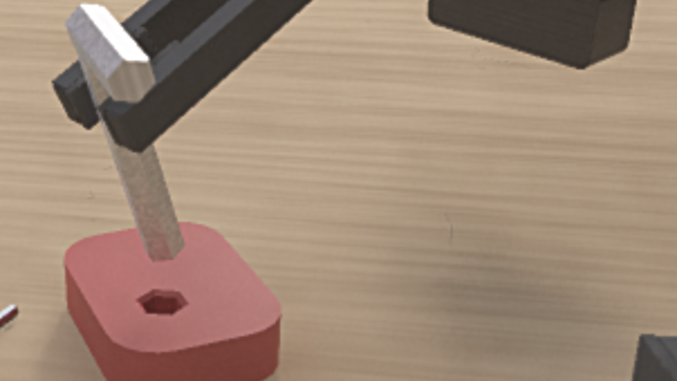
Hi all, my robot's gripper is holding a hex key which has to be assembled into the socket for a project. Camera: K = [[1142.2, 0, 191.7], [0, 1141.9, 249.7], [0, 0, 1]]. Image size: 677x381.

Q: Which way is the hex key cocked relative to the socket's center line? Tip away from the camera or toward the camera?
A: Away
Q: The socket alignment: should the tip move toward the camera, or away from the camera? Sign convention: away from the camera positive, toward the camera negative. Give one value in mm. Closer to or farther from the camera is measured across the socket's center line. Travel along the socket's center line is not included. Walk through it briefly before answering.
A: Tip at (165, 249), socket at (162, 302)
Gap along the axis ≈ 12.4 mm
Pushed straight in, it lands at (166, 295)
Its miss has a component of 6.6 px away from the camera
Scale that way ≈ 2.18 px/mm
Offset = 6.6 / 2.18 = 3.0 mm
Answer: -3.0
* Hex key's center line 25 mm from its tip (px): (138, 167)
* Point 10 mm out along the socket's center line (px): (161, 265)
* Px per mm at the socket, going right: 4.2
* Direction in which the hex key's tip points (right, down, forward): [0.22, 0.72, 0.65]
